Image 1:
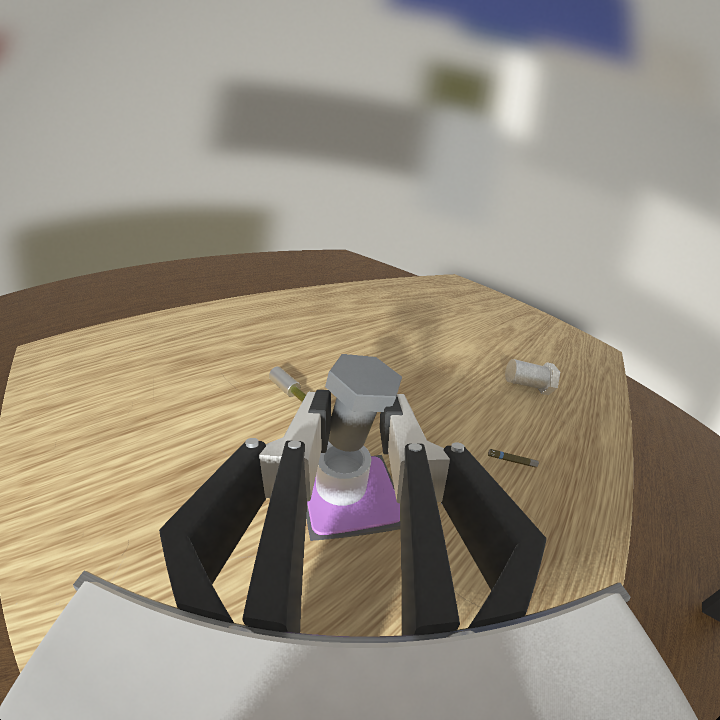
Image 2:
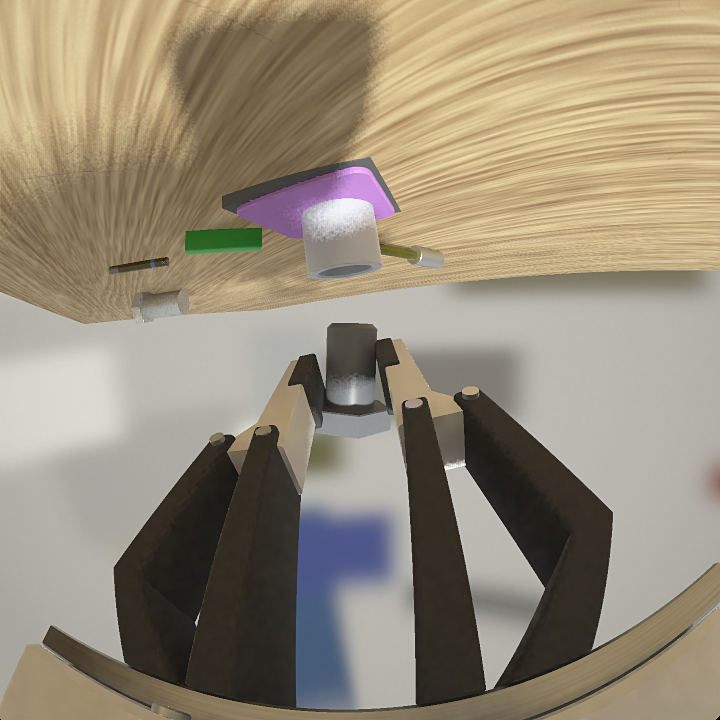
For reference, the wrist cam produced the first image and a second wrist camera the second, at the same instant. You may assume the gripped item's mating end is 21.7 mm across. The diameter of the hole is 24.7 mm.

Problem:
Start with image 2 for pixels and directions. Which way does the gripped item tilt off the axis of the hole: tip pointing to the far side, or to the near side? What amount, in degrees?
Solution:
far side, 1°
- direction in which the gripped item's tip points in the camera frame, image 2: [0.03, -1.00, -0.07]
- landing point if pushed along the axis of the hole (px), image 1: (342, 467)
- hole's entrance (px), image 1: (343, 457)
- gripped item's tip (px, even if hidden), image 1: (345, 439)
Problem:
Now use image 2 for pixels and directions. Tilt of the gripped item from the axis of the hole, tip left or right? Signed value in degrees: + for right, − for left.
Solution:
10
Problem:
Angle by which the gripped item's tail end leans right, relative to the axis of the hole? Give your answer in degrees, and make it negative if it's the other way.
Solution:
-10
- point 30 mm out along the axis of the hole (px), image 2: (354, 336)
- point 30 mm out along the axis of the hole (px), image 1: (346, 421)
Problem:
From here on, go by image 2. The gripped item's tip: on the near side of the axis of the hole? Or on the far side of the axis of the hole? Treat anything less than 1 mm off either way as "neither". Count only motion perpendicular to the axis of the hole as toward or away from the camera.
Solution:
near side
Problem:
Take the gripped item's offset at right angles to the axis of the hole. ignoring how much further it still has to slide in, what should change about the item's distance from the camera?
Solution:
make it farther
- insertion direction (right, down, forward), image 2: [-0.14, -0.99, -0.08]
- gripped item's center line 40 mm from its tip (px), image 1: (364, 382)
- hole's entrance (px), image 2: (345, 271)
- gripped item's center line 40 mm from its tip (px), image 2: (349, 414)
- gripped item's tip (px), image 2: (352, 323)
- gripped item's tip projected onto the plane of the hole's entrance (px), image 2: (344, 268)
